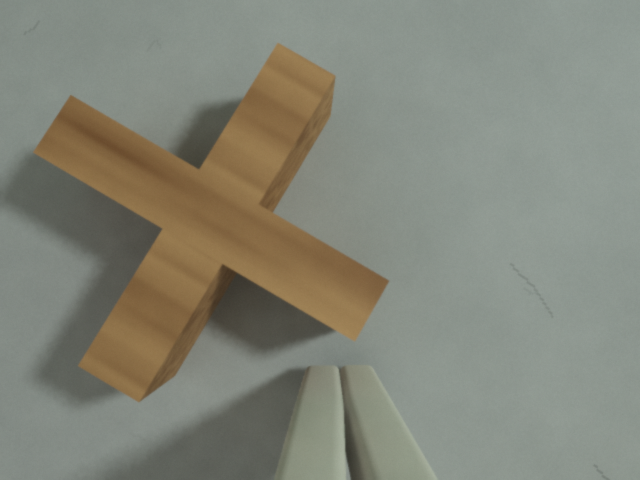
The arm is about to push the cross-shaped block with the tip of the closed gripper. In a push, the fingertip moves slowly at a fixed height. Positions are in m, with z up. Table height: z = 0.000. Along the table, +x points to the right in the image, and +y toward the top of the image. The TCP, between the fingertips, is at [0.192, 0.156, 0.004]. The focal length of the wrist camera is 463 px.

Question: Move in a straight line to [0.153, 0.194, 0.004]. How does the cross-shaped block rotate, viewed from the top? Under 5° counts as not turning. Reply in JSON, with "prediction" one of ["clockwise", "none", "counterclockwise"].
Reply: {"prediction": "clockwise"}
